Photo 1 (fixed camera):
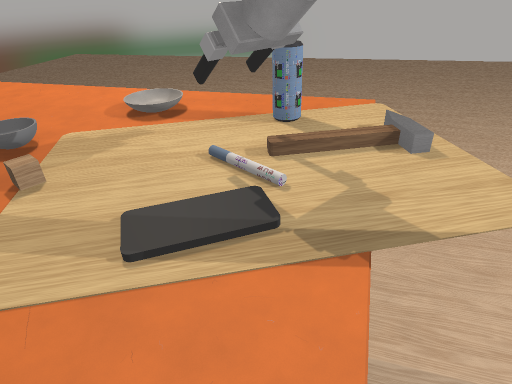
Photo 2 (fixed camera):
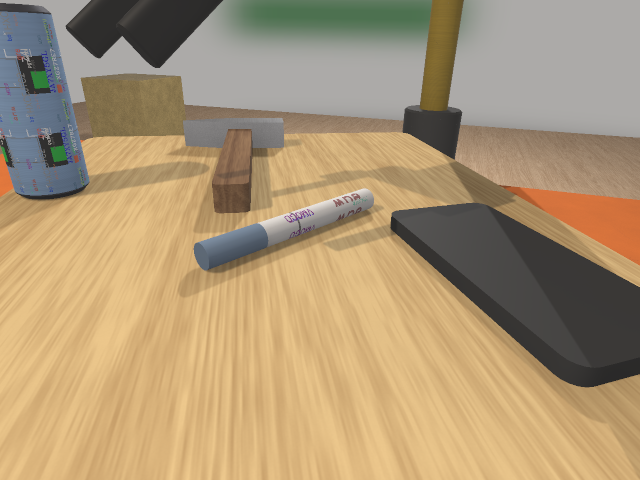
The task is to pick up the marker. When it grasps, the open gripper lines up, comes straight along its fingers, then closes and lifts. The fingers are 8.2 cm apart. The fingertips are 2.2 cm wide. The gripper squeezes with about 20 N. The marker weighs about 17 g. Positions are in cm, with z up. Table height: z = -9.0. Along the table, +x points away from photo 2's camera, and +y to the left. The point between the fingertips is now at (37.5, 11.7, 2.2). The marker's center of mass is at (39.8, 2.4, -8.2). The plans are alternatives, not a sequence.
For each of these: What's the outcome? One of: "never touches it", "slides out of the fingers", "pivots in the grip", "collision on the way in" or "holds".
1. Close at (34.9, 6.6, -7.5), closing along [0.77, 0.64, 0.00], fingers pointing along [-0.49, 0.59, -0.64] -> holds
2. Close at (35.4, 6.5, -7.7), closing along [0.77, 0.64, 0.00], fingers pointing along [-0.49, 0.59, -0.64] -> holds
